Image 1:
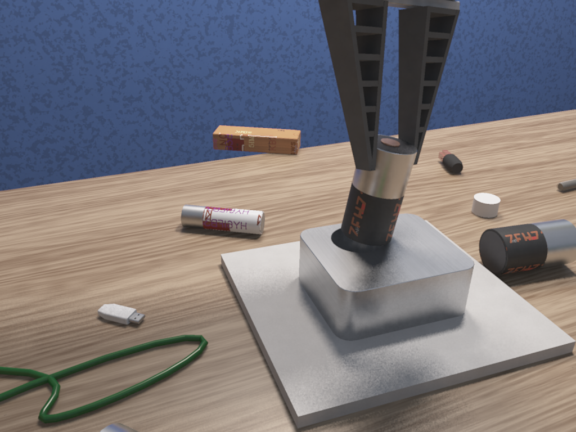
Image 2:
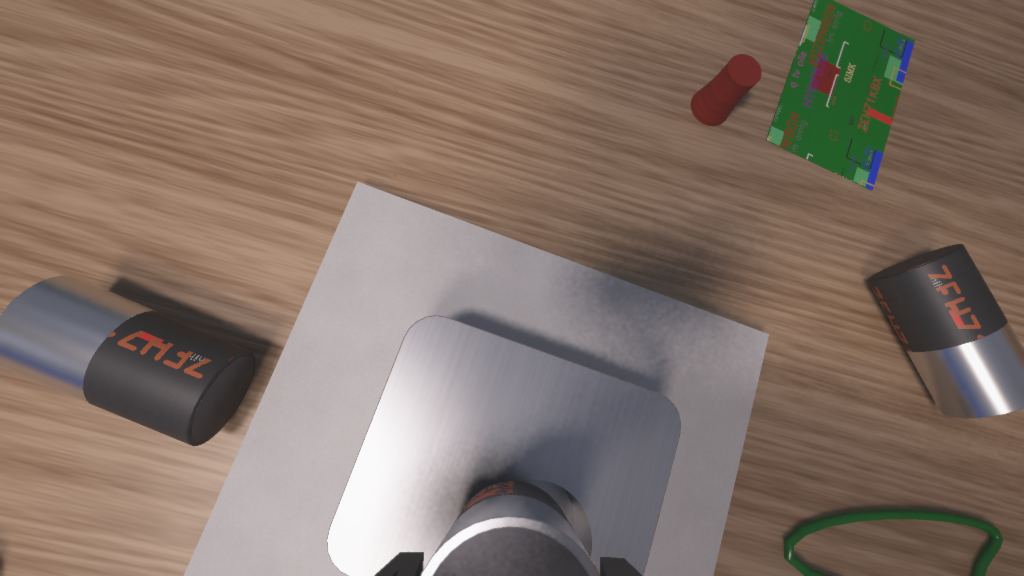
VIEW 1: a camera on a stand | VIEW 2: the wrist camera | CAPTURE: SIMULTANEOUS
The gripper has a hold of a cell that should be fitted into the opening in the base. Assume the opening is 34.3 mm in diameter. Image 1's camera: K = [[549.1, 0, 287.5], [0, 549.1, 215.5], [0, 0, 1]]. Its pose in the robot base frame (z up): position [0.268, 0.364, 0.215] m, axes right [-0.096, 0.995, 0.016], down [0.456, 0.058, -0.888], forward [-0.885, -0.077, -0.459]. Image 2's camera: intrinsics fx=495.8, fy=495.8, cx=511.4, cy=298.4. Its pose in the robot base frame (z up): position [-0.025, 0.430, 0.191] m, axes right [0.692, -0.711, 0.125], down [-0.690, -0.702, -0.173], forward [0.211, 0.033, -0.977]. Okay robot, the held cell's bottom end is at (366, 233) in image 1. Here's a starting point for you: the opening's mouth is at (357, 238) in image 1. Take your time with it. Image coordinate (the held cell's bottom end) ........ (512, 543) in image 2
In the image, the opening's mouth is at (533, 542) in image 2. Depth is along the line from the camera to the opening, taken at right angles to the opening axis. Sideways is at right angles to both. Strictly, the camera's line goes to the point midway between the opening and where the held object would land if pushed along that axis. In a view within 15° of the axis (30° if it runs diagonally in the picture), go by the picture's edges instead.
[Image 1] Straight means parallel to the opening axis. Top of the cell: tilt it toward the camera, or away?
Toward
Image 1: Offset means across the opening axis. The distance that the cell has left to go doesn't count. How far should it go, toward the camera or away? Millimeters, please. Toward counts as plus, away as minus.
+4 mm
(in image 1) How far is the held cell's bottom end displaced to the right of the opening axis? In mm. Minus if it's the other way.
+5
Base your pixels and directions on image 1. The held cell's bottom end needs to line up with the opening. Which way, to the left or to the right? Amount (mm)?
left, 5 mm
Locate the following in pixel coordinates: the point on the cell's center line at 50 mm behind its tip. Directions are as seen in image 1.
(385, 160)
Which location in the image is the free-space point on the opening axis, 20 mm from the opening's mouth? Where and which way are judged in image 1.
(360, 210)
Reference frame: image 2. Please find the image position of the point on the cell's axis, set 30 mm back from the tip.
(511, 573)
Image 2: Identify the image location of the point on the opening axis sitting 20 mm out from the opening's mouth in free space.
(547, 568)
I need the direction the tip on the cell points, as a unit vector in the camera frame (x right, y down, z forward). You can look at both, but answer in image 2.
[0.01, 0.26, 0.97]
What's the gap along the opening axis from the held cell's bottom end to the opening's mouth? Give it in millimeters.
2 mm
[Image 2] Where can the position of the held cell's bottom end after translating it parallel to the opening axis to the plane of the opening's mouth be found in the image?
(511, 540)
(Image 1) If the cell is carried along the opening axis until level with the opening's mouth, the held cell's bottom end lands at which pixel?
(365, 236)
